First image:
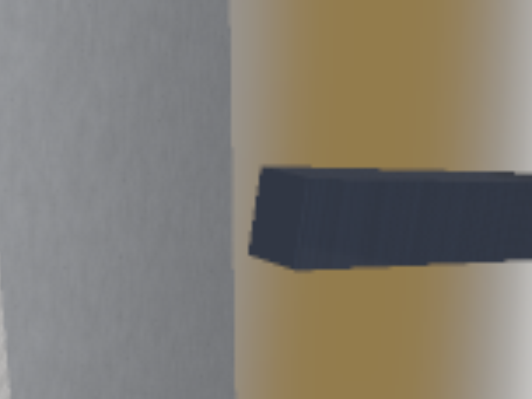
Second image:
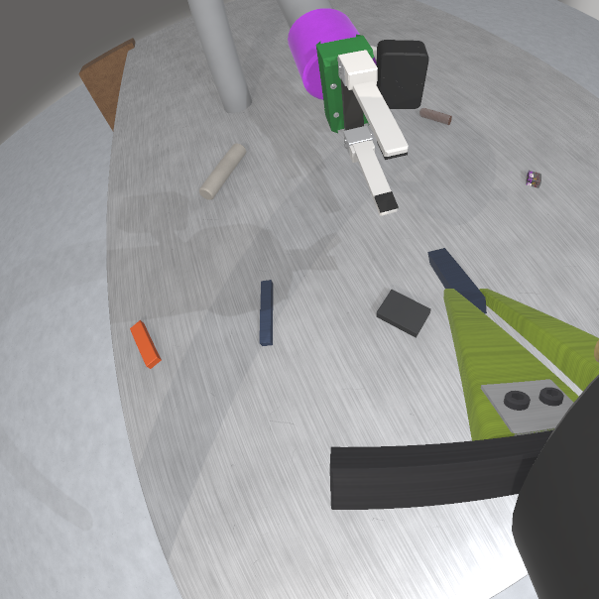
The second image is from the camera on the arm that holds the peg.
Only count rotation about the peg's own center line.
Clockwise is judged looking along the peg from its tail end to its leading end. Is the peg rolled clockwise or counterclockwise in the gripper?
counterclockwise

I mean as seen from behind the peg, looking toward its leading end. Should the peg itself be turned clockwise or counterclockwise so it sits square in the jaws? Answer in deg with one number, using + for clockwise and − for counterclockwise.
15

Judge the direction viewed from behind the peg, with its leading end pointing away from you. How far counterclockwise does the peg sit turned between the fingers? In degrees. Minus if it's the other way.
15

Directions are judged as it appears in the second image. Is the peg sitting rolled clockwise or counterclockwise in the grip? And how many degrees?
15° counterclockwise
